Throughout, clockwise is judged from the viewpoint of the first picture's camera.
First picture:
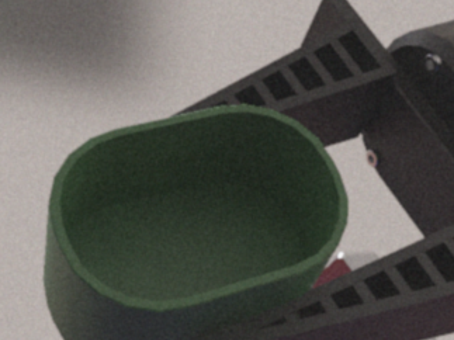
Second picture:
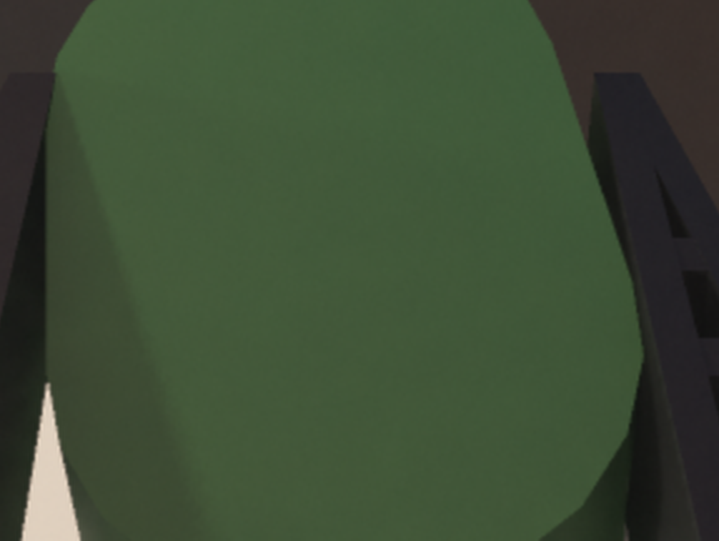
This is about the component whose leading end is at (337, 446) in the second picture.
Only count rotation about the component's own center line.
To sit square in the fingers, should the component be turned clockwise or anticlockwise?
anticlockwise
